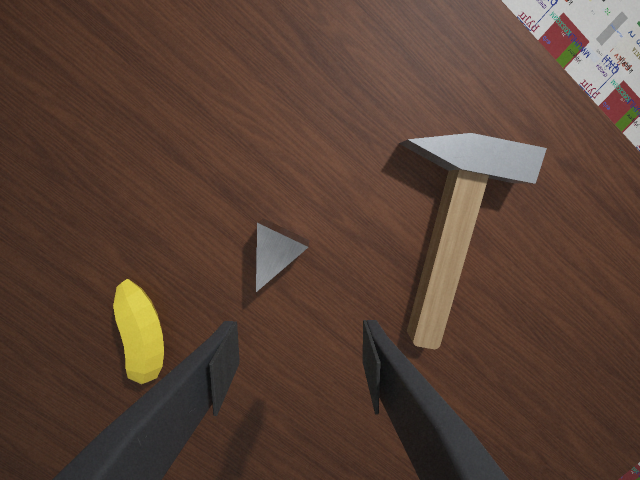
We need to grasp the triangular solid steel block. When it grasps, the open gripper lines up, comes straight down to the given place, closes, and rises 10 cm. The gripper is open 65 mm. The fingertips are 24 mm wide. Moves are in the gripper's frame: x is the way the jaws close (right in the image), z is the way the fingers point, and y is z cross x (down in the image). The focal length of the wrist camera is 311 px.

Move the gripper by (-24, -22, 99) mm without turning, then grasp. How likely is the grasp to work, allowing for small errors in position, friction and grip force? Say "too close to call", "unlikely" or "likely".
too close to call
